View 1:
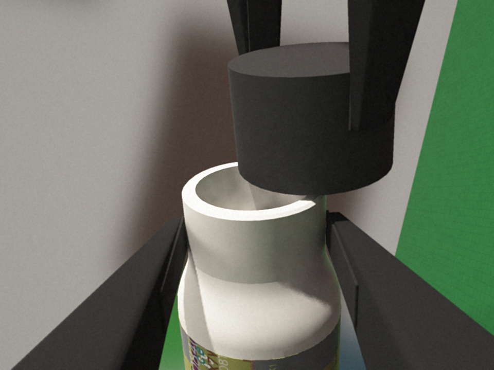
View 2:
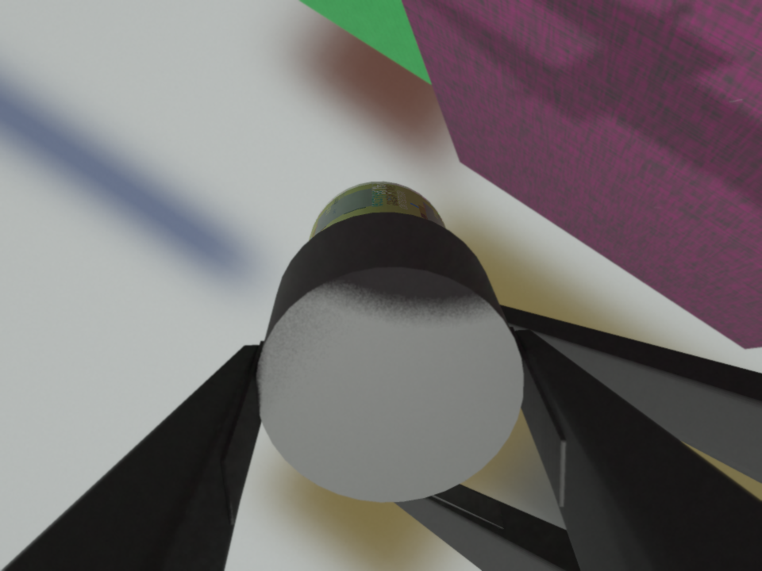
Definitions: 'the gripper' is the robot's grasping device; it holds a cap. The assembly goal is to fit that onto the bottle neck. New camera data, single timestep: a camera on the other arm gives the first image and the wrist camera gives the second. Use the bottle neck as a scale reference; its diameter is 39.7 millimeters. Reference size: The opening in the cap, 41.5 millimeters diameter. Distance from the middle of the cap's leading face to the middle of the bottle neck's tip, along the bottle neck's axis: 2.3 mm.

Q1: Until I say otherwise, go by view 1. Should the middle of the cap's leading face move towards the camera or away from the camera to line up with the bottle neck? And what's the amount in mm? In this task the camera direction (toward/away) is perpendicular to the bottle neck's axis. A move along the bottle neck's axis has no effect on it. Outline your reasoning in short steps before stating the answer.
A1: View 1: leading end at (313, 162), bottle neck at (253, 184)
View 2: leading end at (384, 317), bottle neck at (385, 400)
Let g be the gap along the axis, d the offset away from view 1's camera, and s the offset to the right in view 1
s ≈ 17.1 mm
In view 1 it looks 5.8 mm out along the axis: 0.92 g + 0.39 d - 0.03 s = 5.8
In view 2 it looks 0.6 mm across the axis (right is positive): -0.84 d + 0.55 s = 0.6
Solving: g = 2.4 mm, d = 10.5 mm
Answer: 10.5 mm towards
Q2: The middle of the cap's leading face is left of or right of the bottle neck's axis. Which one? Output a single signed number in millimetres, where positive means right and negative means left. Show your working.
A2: Leading end at (313, 162), bottle neck at (253, 184)
Gap along the axis ≈ 2.3 mm
Pushed straight on, it lands at (313, 169)
Its miss has a component of 60.2 px right
Scale that way ≈ 3.52 px/mm
Offset = 60.2 / 3.52 = 17.1 mm
Answer: 17.1
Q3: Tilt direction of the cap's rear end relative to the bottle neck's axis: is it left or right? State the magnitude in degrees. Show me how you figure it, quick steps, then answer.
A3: Leading end at (313, 162)
30 mm back along its center line: (310, 58)
If it were straight, that would be at (314, 57)
The difference has a component of 4.0 px left
At about 3.78 px/mm, that's 4.0 / 3.78 = 1.1 mm
Its rear end leans asin(1.1 / 30) = 2° that way, so its leading end points right
Answer: 2 degrees left
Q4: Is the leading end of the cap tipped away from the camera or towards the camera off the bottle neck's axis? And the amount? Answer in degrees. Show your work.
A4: Leading end at (313, 162)
30 mm back along its center line: (310, 58)
If it were straight, that would be at (314, 57)
The difference has a component of 0.7 px towards the camera
At about 0.64 px/mm, that's 0.7 / 0.64 = 1.1 mm
Its rear end leans asin(1.1 / 30) = 2° that way, so its leading end points away from the camera
Answer: 2 degrees away
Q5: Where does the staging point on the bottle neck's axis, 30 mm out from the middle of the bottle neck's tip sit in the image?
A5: (248, 75)
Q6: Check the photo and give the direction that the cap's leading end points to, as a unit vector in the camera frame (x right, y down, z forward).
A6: [0.09, 0.90, 0.42]
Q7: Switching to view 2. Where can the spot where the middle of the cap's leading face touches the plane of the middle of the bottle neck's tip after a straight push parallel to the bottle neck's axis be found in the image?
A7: (384, 312)
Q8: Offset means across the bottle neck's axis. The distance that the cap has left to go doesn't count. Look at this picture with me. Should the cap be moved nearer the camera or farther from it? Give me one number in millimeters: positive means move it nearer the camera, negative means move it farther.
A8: -20.1 mm
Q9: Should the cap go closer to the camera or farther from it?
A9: Farther
